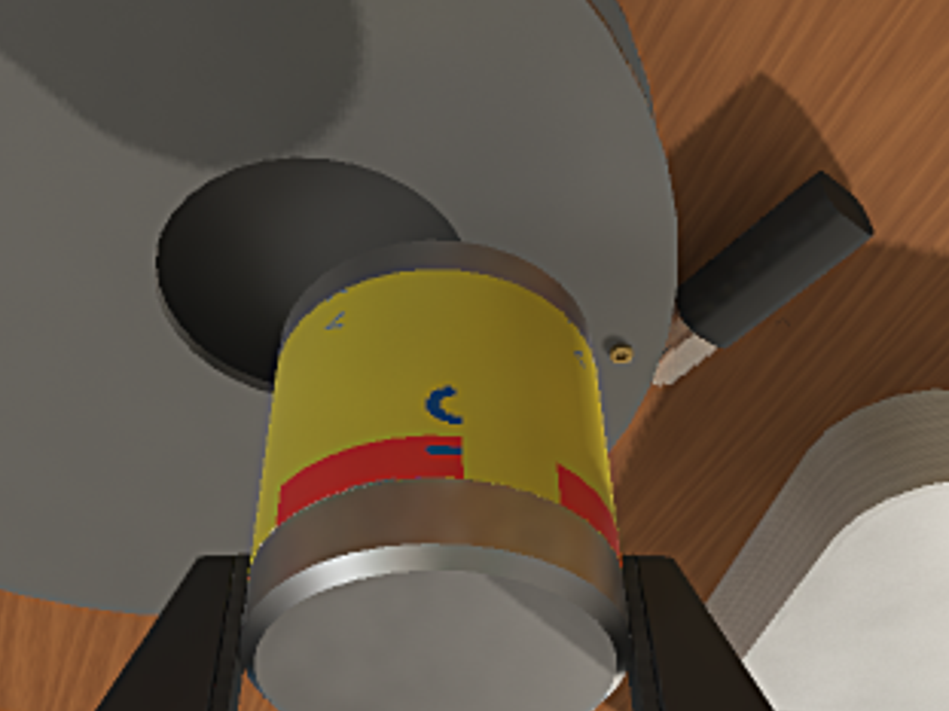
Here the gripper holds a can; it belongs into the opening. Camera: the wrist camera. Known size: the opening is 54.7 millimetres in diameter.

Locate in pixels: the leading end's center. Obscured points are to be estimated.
[436, 353]
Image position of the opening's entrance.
[315, 291]
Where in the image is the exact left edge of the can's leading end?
[295, 344]
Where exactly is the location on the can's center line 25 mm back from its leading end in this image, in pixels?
[436, 479]
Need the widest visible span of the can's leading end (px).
282
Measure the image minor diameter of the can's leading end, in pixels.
202
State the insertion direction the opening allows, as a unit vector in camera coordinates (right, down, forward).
[0.00, -0.72, 0.69]
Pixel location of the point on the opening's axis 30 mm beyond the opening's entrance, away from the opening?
[300, 420]
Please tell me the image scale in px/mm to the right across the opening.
5.9
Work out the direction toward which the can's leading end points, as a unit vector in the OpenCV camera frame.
[0.00, -0.72, 0.69]
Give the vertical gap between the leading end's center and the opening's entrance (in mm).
22.8
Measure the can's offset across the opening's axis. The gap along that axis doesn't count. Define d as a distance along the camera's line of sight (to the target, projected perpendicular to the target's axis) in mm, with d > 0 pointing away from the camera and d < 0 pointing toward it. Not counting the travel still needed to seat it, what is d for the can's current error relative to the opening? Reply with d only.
-9.2
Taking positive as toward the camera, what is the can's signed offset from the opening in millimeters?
+9.2 mm
